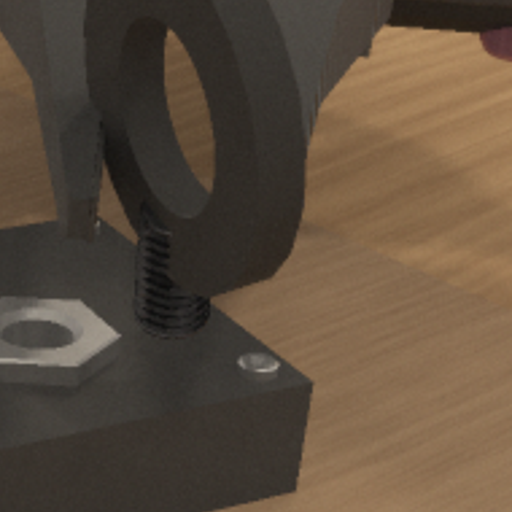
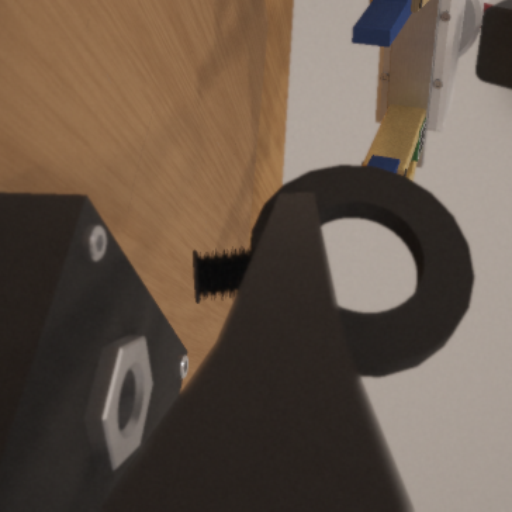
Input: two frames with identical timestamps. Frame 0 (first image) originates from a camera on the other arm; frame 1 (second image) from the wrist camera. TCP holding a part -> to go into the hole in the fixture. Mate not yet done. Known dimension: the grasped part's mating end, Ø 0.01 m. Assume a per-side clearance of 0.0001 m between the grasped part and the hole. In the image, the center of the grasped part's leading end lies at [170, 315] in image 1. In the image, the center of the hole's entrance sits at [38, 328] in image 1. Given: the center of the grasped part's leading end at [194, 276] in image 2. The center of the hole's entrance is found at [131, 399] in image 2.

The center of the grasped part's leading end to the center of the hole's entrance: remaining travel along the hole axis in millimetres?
9.4 mm
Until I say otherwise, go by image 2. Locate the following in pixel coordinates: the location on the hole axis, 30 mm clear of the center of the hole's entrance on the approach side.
[302, 408]
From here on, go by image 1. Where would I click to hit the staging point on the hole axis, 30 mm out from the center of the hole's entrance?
[50, 117]
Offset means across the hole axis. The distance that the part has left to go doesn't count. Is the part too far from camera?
No
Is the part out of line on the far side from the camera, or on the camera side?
On the camera side, 12.6 mm.
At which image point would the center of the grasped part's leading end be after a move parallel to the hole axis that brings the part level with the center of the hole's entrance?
[164, 380]
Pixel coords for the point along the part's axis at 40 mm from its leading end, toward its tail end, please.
[193, 43]
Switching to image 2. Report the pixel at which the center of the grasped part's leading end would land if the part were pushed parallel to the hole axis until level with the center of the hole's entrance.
[143, 274]
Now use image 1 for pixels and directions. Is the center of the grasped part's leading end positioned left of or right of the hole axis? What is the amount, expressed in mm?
Right, 17.5 mm
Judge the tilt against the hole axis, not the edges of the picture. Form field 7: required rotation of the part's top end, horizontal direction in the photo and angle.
Right, 2°
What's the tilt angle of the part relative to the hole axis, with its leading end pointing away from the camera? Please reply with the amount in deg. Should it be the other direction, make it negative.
+16
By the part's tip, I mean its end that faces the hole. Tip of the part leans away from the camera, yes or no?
Yes
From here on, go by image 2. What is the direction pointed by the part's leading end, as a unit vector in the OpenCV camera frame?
[-0.98, 0.06, -0.18]
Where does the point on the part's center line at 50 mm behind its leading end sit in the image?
[454, 253]
